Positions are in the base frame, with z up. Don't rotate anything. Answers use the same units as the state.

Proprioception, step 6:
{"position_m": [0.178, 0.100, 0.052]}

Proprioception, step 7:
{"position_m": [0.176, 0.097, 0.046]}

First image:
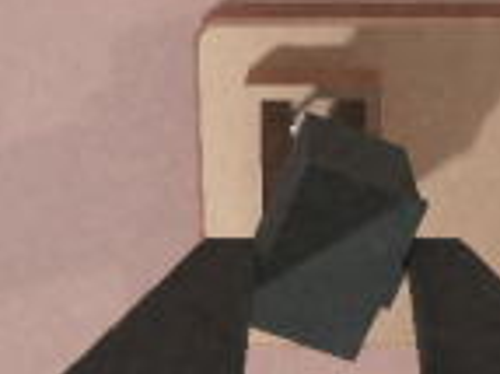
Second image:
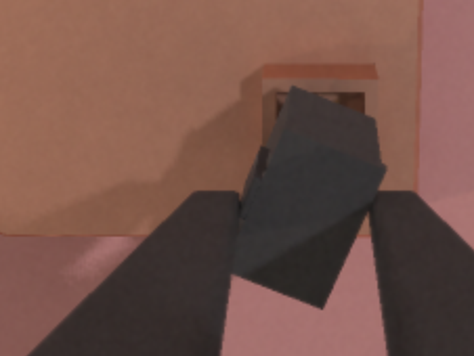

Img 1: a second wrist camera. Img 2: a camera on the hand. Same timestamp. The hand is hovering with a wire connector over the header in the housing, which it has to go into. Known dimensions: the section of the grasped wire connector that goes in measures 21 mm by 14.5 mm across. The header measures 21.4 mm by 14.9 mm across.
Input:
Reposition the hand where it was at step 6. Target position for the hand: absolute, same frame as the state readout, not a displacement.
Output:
[0.178, 0.100, 0.052]

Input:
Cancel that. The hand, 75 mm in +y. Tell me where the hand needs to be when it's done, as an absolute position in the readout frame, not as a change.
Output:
[0.176, 0.172, 0.046]
